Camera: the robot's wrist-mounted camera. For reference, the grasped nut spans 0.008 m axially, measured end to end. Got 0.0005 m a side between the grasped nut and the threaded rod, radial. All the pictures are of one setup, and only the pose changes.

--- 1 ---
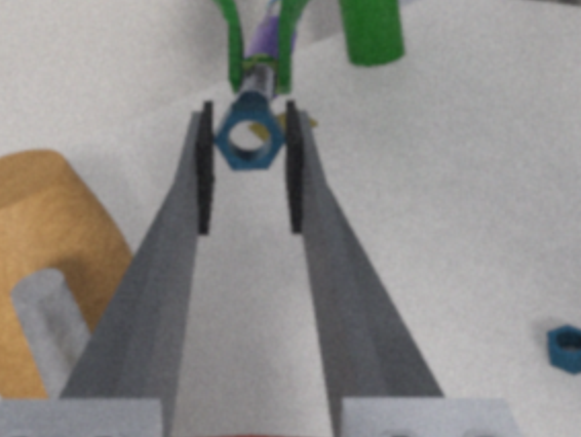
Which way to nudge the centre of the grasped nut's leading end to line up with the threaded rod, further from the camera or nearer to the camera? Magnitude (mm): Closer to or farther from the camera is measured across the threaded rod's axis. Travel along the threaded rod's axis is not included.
nearer, 5.9 mm
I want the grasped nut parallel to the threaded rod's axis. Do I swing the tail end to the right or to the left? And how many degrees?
left, 6°
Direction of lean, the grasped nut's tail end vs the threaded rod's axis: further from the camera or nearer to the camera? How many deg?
nearer, 4°
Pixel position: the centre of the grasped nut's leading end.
x=249, y=130
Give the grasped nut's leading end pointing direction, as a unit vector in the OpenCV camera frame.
[0.01, -0.32, 0.95]

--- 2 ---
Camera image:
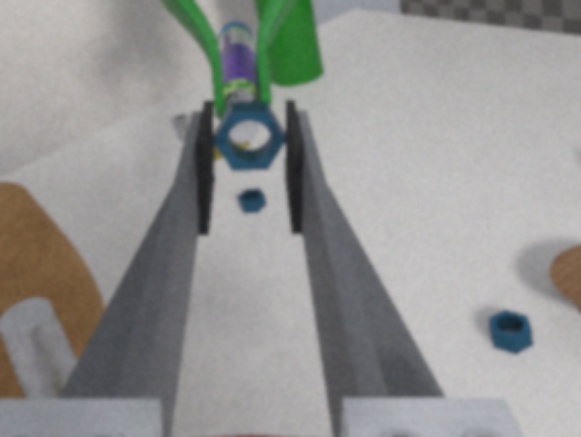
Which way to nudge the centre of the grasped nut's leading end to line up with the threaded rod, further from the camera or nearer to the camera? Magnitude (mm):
further, 4.7 mm
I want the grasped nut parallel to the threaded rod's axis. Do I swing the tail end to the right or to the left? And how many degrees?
right, 2°
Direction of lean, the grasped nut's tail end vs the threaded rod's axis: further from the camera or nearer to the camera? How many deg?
0°
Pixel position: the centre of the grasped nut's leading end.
x=249, y=130
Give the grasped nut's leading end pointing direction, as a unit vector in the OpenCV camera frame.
[0.01, -0.32, 0.95]

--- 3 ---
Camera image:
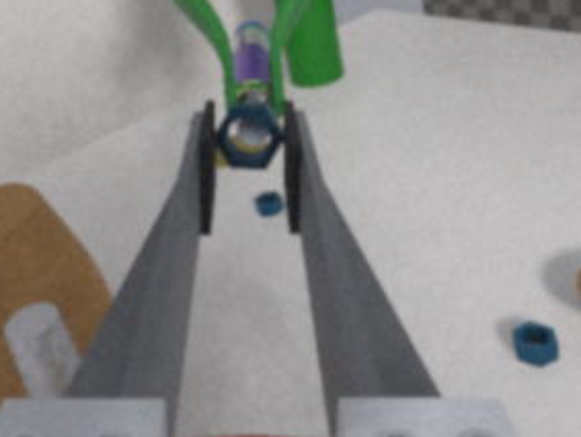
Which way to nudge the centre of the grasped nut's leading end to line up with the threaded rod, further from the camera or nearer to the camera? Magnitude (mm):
further, 2.3 mm
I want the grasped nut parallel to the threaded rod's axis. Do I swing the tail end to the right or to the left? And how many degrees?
right, 4°
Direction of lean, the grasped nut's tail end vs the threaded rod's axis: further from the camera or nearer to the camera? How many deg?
nearer, 8°
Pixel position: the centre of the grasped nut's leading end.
x=250, y=131
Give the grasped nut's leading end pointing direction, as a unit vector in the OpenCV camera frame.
[0.08, -0.19, 0.98]

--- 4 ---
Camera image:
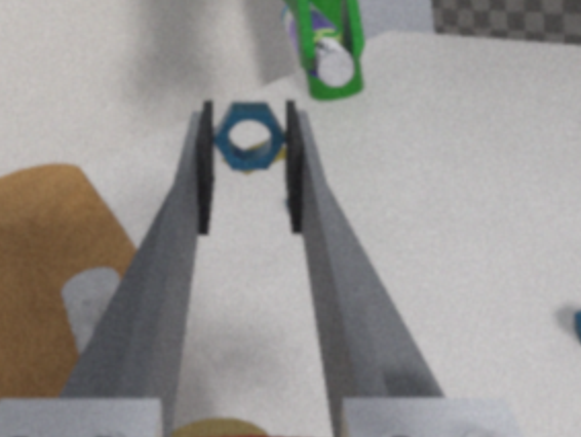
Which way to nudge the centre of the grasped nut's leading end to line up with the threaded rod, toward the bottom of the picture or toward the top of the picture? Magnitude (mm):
up, 15.1 mm
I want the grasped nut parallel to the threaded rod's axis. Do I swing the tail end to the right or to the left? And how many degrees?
right, 1°
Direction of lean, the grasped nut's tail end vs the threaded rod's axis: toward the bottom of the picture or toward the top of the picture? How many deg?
down, 4°
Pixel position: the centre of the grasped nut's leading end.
x=249, y=130
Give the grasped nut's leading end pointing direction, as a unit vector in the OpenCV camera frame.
[0.01, -0.32, 0.95]

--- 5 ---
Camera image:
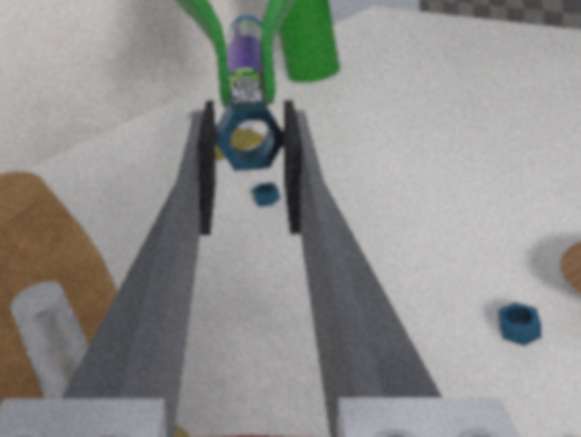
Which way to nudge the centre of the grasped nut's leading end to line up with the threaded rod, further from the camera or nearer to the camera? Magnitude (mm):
further, 2.5 mm
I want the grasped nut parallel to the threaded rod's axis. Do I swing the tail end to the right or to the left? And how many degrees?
left, 10°
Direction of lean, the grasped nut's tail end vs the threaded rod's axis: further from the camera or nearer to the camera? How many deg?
nearer, 1°
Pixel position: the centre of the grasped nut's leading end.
x=246, y=130
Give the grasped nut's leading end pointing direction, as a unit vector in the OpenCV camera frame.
[-0.17, -0.30, 0.94]

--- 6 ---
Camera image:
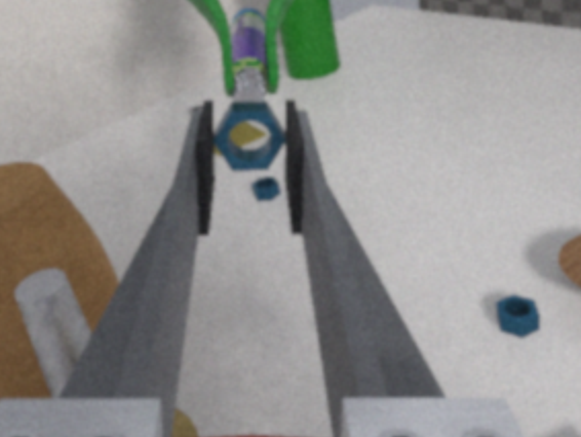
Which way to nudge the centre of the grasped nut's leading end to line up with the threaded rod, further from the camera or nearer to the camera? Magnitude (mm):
0.0 mm
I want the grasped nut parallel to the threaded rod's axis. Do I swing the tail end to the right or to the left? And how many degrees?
0°
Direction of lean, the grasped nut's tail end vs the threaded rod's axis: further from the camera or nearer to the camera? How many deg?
0°
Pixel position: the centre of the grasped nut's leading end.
x=249, y=130
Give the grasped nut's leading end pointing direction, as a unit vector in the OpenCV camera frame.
[0.01, -0.32, 0.95]

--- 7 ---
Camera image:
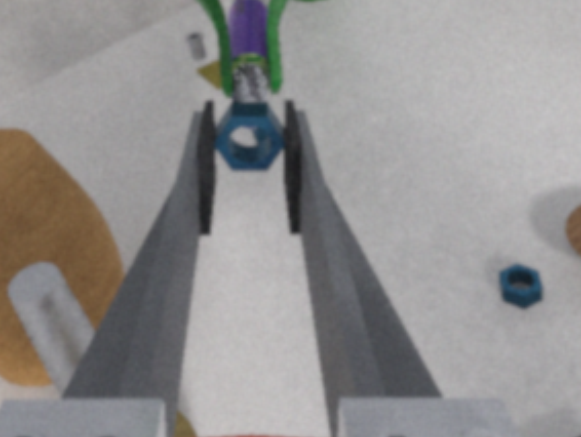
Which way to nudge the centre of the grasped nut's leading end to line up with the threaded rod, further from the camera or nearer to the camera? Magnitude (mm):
nearer, 0.4 mm
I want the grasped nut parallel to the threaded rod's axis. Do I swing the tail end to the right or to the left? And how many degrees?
0°
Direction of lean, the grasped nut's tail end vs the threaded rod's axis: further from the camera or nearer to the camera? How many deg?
0°
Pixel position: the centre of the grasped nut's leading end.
x=249, y=127
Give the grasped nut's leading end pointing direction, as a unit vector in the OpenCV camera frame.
[0.01, -0.48, 0.88]

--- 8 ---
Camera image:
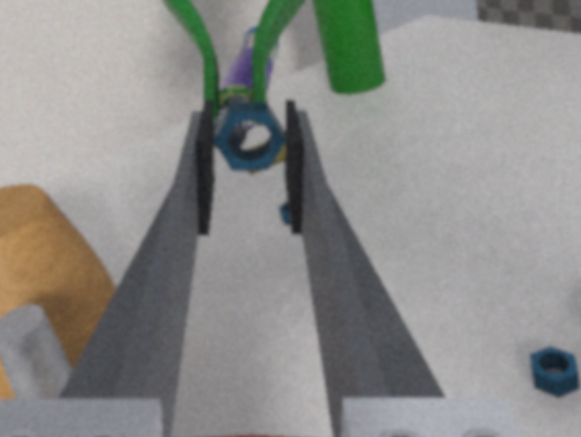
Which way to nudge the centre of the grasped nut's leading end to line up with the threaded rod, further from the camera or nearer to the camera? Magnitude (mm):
further, 4.1 mm
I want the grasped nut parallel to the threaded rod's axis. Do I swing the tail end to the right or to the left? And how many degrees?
left, 5°
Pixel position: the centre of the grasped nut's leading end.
x=249, y=130
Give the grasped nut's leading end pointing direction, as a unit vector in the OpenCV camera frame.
[0.01, -0.32, 0.95]
